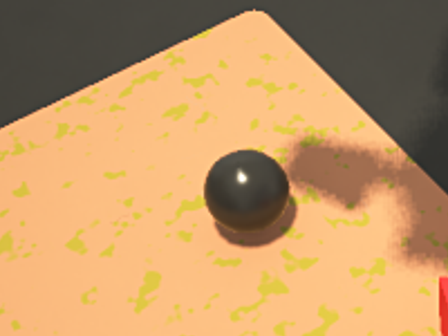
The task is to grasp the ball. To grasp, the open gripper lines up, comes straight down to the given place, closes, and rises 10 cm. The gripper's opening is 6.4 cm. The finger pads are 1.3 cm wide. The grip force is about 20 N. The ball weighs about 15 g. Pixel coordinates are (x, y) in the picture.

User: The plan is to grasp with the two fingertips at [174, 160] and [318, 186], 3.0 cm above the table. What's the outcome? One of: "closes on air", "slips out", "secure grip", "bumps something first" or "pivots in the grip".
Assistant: slips out
